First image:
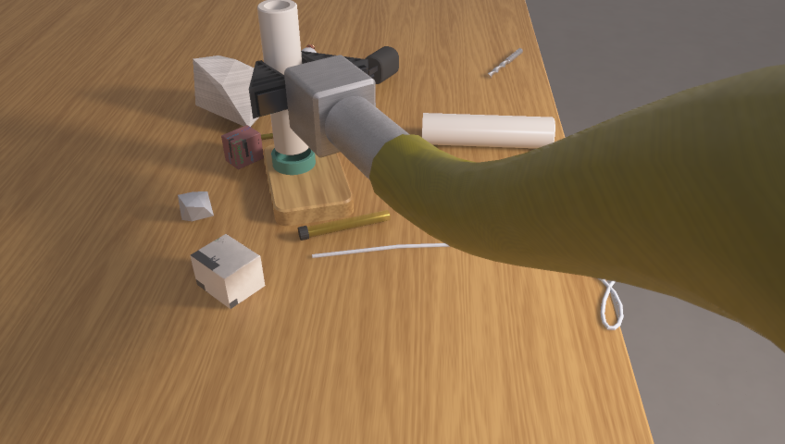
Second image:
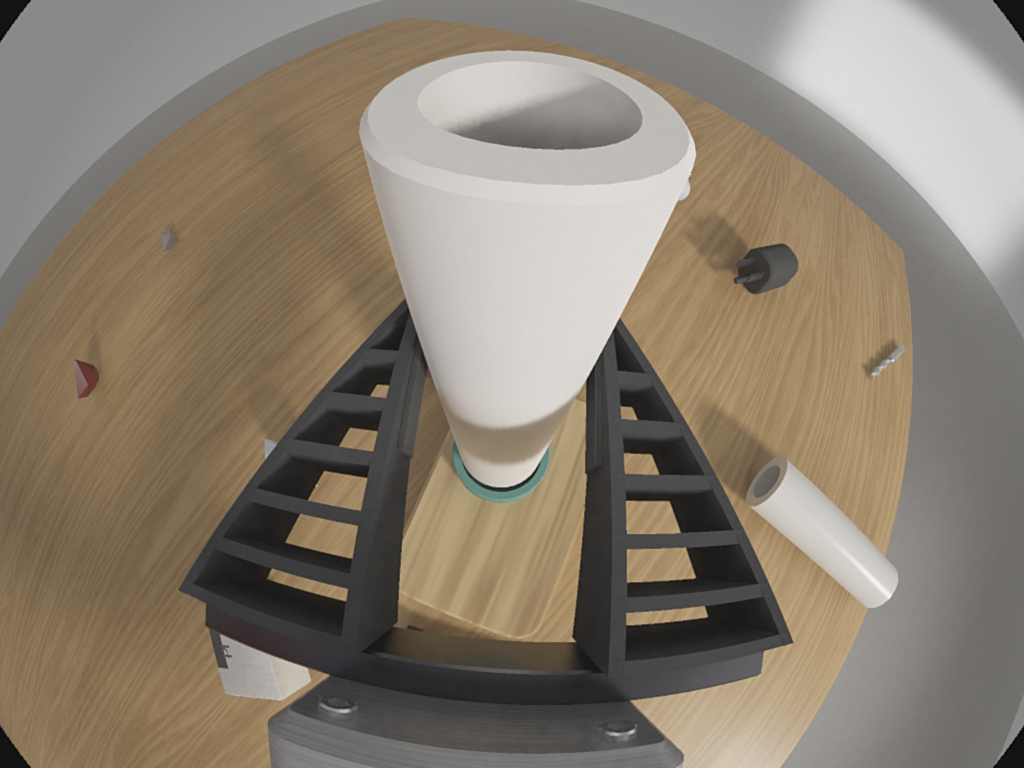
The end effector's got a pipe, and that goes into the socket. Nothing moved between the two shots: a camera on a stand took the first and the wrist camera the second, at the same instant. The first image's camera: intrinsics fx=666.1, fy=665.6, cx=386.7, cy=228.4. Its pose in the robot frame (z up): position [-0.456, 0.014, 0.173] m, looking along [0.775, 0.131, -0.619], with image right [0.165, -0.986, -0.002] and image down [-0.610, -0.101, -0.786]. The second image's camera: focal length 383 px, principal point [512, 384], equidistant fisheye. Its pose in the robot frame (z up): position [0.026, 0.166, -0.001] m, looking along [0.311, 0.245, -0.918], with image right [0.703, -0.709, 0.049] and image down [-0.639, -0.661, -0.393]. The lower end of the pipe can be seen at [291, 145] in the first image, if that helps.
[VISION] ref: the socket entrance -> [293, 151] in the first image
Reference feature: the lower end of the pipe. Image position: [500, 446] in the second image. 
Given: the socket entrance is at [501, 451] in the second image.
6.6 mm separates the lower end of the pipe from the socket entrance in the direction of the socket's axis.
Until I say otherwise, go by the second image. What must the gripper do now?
It's lined up and straight, so slide it straight in.
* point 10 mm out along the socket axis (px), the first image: [292, 142]
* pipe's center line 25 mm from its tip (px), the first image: [289, 121]
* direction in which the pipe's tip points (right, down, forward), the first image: [0.00, 0.78, 0.62]
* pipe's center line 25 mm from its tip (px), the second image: [502, 429]
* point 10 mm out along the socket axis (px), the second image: [501, 445]
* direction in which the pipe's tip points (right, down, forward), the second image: [-0.05, 0.39, 0.92]
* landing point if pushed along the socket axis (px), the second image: [500, 450]
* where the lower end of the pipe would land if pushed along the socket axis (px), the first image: [292, 151]
